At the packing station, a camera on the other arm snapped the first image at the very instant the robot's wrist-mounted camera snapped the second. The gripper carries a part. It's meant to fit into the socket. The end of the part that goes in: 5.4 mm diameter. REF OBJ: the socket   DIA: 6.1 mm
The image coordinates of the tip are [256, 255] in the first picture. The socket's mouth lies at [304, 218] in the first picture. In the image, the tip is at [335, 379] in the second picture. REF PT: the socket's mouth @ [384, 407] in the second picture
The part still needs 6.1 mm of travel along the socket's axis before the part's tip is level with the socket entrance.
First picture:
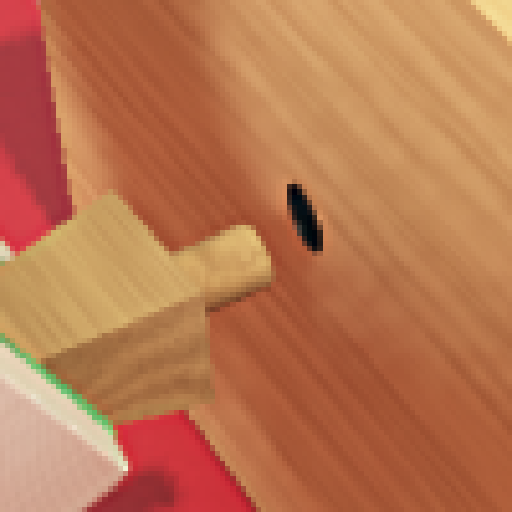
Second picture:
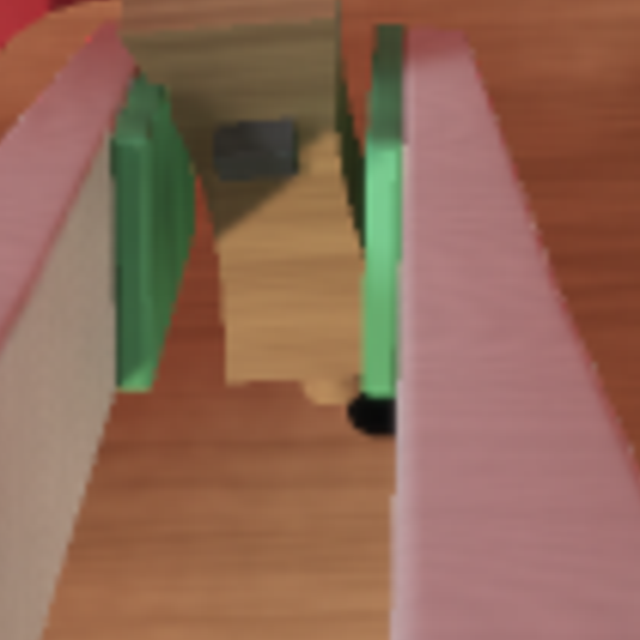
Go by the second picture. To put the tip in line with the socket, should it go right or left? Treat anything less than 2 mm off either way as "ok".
Right

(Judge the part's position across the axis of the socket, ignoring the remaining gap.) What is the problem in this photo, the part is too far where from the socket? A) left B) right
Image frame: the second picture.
A

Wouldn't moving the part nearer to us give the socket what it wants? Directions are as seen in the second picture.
No

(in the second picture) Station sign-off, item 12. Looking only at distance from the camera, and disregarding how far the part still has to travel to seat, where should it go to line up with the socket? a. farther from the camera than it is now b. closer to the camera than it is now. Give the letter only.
a

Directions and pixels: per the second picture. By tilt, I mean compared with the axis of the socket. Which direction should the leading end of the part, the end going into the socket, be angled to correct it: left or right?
left
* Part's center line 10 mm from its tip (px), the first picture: [142, 305]
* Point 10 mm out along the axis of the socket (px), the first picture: [192, 262]
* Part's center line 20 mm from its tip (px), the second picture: [294, 215]
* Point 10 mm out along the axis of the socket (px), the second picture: [374, 331]
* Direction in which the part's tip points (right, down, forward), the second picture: [0.13, 0.69, 0.71]
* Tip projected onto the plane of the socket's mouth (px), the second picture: [342, 424]
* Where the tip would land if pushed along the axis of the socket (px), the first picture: [324, 227]

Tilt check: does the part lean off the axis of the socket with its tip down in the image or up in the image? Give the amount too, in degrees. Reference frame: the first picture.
2° up

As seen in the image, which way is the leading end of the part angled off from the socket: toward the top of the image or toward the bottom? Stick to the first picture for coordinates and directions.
top
